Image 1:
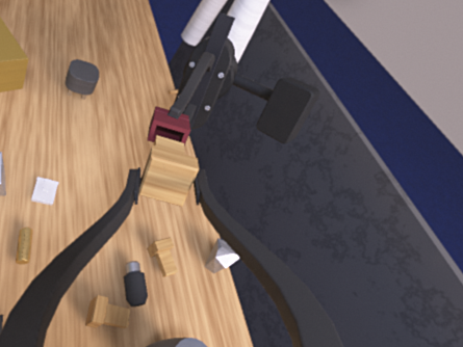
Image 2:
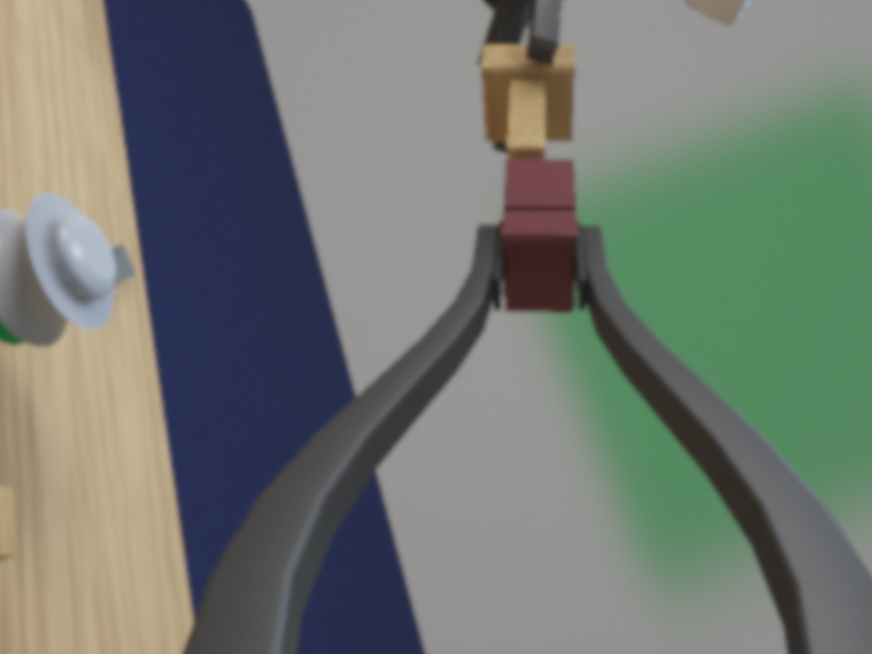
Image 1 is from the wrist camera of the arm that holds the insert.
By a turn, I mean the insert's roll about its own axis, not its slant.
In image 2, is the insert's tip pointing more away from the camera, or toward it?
Toward
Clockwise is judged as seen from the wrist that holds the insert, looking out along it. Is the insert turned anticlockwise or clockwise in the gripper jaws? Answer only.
Clockwise
